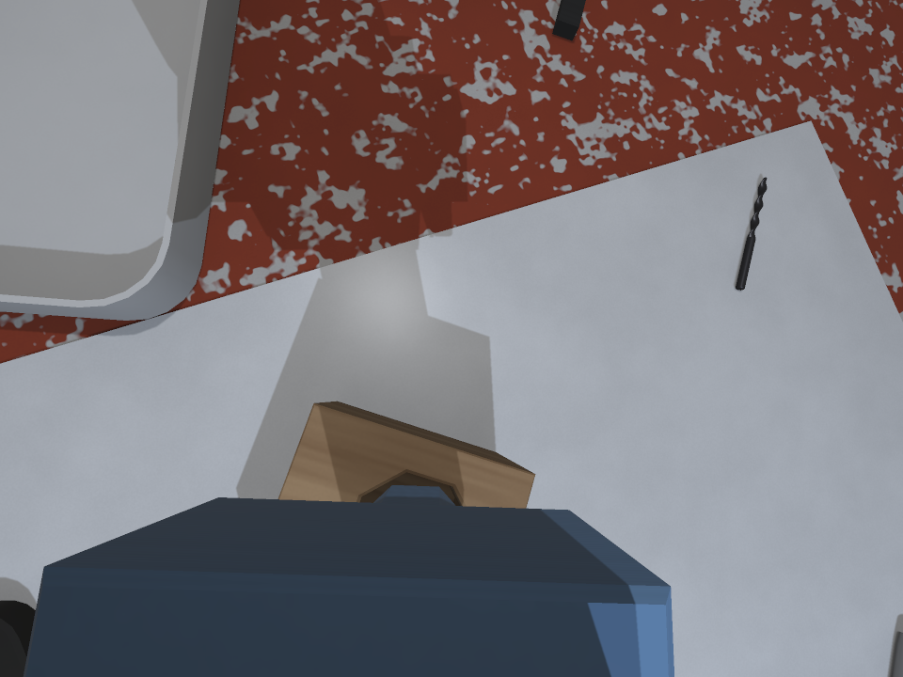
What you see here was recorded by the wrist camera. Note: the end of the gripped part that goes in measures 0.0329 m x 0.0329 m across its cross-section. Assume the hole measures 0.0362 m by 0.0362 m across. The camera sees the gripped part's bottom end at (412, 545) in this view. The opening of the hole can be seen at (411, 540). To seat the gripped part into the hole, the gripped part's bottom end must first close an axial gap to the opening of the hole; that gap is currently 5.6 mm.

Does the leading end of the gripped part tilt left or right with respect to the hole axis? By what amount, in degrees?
5 deg right
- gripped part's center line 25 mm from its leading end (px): (406, 579)
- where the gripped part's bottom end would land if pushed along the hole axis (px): (411, 538)
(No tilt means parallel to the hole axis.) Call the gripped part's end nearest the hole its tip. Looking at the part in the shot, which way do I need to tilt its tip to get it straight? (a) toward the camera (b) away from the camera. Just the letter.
a
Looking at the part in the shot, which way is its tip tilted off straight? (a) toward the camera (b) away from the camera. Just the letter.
b
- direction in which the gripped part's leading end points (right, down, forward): [-0.03, 0.17, 0.99]
